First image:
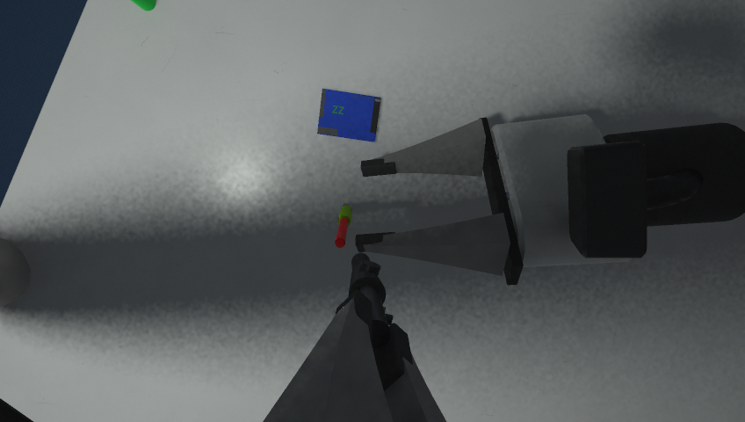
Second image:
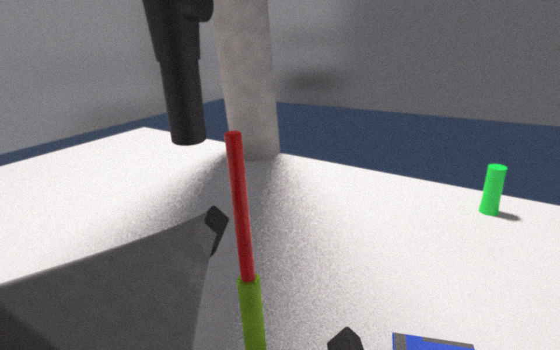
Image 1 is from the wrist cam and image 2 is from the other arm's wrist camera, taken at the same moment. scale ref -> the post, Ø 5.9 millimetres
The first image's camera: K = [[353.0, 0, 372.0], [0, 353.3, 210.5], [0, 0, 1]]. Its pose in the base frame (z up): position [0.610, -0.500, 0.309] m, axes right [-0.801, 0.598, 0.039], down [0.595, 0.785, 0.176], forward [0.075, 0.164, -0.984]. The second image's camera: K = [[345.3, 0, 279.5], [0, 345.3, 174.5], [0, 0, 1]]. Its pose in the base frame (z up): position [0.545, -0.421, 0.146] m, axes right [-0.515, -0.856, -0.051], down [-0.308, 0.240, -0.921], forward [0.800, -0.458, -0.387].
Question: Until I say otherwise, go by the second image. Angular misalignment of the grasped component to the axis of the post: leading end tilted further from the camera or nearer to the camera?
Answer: Further
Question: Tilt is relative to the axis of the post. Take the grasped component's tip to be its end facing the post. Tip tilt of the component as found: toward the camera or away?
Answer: As found, the tip is tilted 3° away from the camera.
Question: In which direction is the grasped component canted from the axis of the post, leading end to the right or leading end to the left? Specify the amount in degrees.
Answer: Left, 2°
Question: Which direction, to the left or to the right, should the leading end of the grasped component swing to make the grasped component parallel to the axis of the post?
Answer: Right
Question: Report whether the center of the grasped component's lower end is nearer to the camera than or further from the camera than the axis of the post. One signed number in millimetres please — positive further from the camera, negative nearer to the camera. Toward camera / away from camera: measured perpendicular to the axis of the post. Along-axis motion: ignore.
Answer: -7.7
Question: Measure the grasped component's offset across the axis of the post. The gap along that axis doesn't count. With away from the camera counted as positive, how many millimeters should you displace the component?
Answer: 7.7 mm
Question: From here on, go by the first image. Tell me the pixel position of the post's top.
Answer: (339, 243)
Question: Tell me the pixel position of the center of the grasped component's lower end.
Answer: (360, 261)
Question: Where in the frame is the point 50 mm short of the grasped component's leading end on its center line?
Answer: (367, 293)
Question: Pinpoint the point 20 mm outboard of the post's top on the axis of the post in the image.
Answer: (337, 253)
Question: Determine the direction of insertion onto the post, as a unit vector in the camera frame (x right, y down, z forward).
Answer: [-0.04, -0.18, 0.98]
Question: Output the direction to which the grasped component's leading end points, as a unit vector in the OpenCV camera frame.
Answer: [-0.09, -0.13, 0.99]
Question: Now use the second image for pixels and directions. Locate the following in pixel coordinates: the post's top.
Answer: (232, 132)
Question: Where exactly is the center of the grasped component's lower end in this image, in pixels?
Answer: (189, 140)
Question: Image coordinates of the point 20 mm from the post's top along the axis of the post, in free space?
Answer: (225, 70)
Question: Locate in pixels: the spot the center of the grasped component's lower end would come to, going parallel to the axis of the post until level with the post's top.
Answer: (189, 143)
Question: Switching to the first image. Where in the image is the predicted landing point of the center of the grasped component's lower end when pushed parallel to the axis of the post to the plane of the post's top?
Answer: (360, 261)
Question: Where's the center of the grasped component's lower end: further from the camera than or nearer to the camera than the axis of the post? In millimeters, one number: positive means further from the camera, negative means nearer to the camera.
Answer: 9.7
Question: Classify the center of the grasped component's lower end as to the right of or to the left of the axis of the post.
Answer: Right
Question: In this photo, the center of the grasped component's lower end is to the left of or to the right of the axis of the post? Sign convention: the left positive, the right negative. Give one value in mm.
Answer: -12.5
